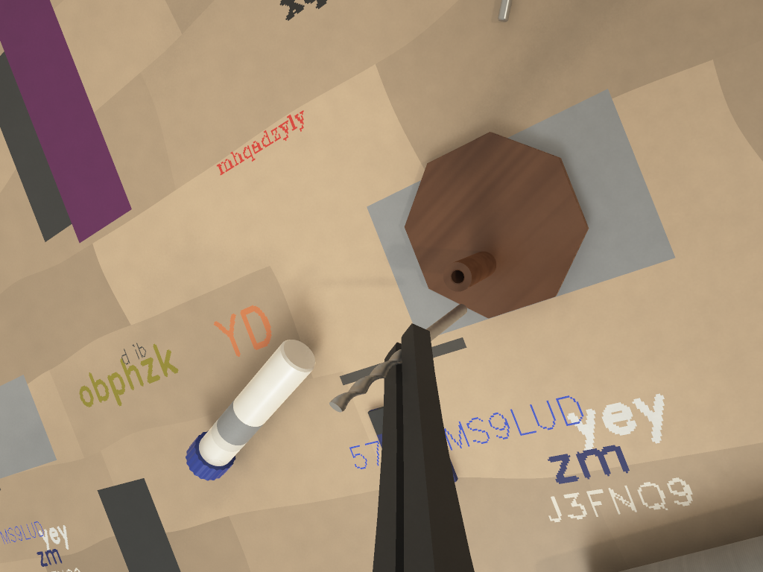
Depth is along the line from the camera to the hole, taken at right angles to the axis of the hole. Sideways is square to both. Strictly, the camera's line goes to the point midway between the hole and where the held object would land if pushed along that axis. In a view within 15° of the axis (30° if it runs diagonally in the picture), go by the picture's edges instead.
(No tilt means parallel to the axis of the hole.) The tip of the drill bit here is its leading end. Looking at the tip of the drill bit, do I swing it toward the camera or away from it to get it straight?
Away
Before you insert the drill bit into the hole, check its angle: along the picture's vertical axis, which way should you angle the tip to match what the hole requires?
Down
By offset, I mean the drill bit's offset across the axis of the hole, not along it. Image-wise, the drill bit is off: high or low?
Low
